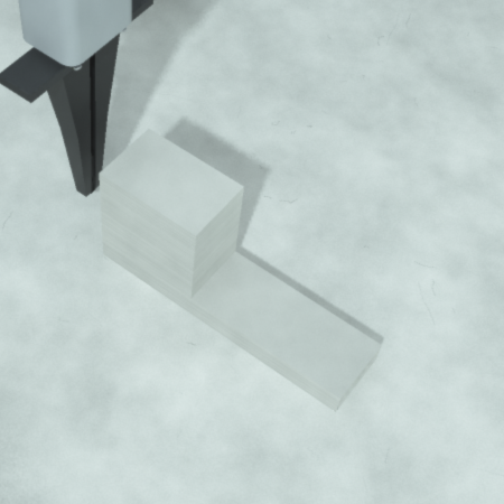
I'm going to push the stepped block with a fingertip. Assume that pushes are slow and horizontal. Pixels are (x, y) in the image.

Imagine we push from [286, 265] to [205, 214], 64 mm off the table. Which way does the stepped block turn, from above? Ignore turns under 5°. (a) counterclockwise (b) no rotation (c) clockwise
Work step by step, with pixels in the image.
In the image, it goes mostly left.
The center of mass is at [197, 248]. Projected to the push's height, it's at [200, 210].
The push's line passes through the center of mass.
Pushing left, through the center of mass, slides it with almost no turn.
Answer: b
